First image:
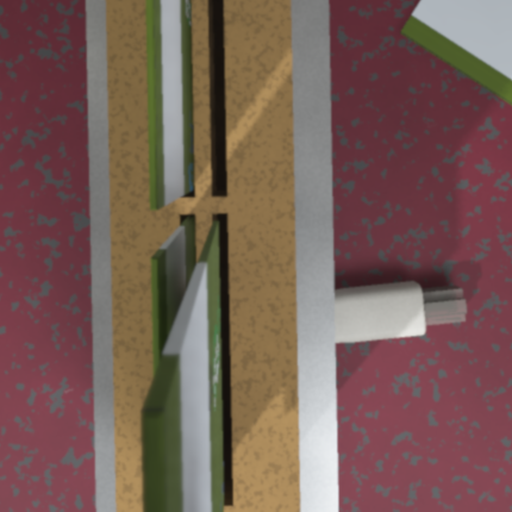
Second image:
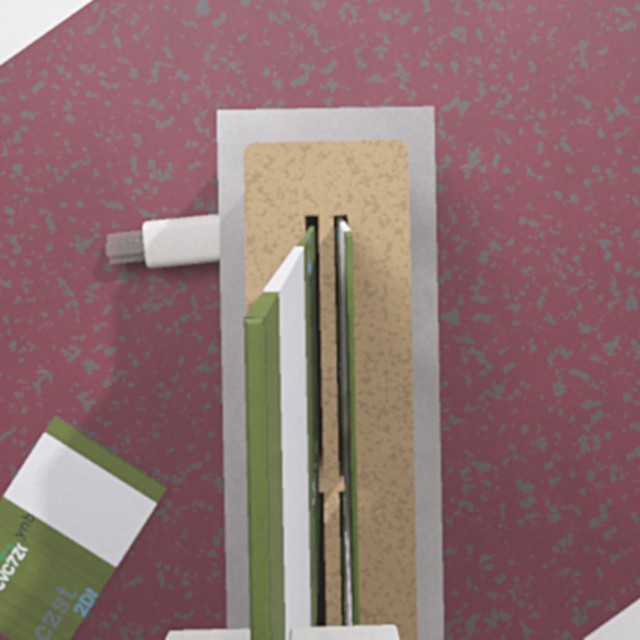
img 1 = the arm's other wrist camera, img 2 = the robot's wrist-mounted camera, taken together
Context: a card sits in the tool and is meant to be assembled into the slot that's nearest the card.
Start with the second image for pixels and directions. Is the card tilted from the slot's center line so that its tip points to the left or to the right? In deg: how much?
0 degrees
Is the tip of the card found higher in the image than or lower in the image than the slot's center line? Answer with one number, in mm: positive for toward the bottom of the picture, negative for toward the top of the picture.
1
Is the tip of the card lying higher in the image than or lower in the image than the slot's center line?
Lower
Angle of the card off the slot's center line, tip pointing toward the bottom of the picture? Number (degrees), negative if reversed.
0
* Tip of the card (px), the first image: (218, 379)
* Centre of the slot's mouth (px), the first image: (222, 359)
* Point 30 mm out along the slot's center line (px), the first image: (219, 421)
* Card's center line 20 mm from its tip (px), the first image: (215, 426)
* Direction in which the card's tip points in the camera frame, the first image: [-0.01, -0.01, 1.00]
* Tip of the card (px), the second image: (314, 368)
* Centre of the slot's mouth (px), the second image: (314, 346)
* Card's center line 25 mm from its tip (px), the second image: (310, 417)
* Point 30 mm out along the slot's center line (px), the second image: (309, 392)
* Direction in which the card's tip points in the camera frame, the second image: [-0.01, 0.00, 1.00]
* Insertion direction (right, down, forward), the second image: [-0.01, 0.00, 1.00]
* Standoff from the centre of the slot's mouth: 14 mm
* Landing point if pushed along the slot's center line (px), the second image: (316, 350)
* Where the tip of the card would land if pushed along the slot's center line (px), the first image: (220, 355)
